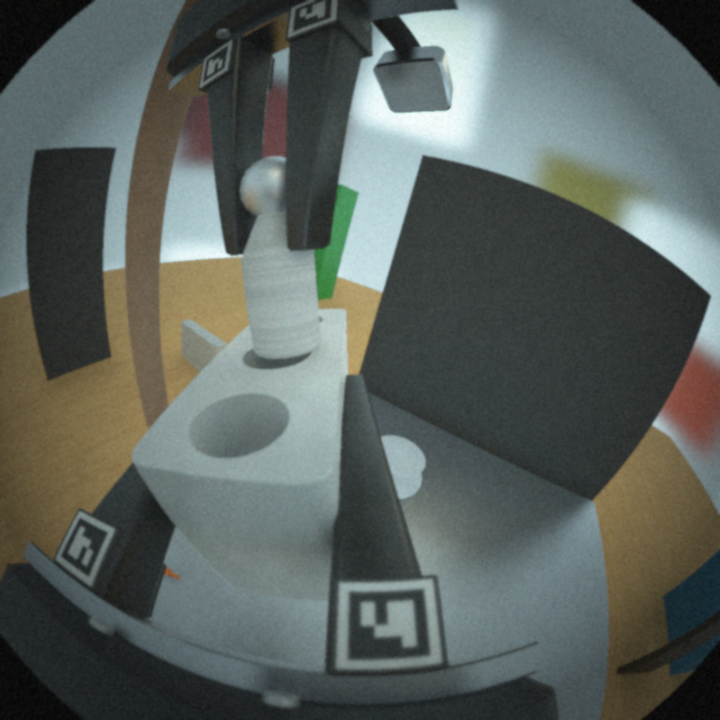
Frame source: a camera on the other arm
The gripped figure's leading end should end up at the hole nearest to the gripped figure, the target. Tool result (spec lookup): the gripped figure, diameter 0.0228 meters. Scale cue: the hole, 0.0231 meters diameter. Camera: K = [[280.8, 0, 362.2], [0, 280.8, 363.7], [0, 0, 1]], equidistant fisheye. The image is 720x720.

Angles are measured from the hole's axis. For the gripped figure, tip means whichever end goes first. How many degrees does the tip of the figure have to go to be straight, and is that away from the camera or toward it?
3°, away from the camera

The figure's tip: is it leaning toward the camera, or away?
toward

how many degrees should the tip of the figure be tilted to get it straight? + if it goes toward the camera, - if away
-3°

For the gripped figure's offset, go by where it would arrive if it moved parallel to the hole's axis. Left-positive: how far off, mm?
-4 mm

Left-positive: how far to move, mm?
4 mm

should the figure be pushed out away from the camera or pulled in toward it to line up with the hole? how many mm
pulled in toward the camera, 3 mm

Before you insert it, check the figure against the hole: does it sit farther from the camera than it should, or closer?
Farther
